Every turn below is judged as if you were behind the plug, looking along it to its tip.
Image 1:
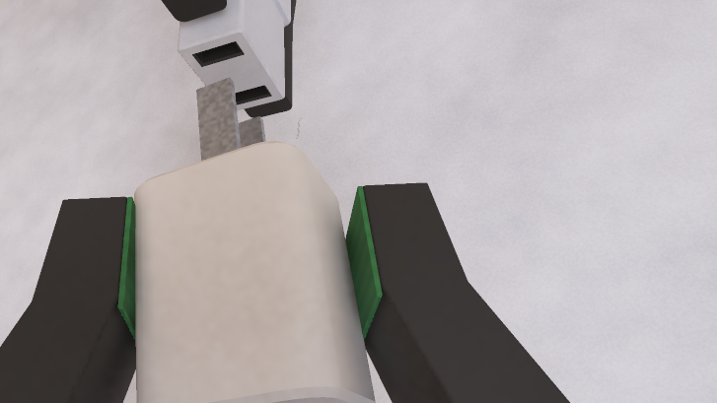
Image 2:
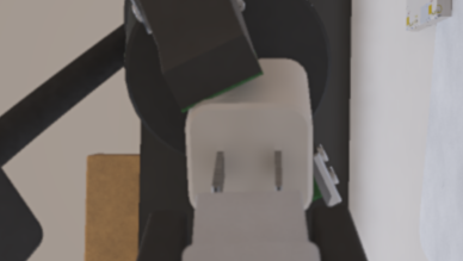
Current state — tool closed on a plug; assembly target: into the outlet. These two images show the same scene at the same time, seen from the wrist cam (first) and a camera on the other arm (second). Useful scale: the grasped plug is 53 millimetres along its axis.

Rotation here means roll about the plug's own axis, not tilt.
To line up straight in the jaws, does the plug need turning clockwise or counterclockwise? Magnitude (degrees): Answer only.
23° clockwise
